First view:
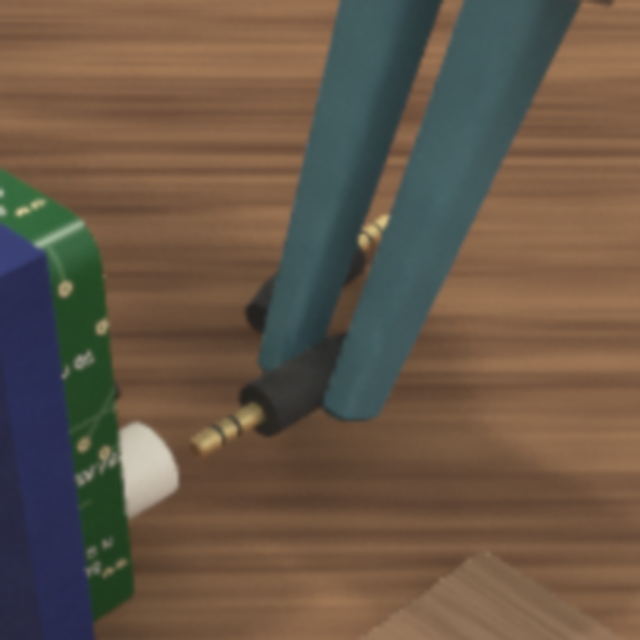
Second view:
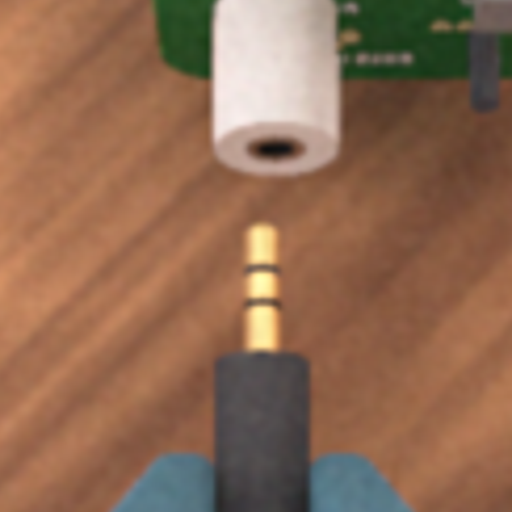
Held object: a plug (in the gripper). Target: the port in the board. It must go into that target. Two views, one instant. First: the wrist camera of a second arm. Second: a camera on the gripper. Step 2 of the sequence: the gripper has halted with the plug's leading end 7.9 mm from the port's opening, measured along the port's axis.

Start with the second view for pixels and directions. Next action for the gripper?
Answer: Shift the plug 1.4 mm right and 1.7 mm to the near side. Then guide it straight in.
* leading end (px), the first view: (195, 448)
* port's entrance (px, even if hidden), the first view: (151, 458)
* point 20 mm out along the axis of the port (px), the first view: (244, 403)
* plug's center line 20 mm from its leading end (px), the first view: (284, 395)
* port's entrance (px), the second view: (275, 149)
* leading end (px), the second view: (262, 229)
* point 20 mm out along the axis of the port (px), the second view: (276, 339)
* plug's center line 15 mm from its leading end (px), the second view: (262, 373)
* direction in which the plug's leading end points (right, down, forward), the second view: [0.00, -0.98, 0.20]
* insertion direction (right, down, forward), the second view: [0.00, -0.98, 0.21]
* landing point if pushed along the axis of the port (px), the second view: (262, 156)
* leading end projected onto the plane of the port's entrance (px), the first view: (157, 471)
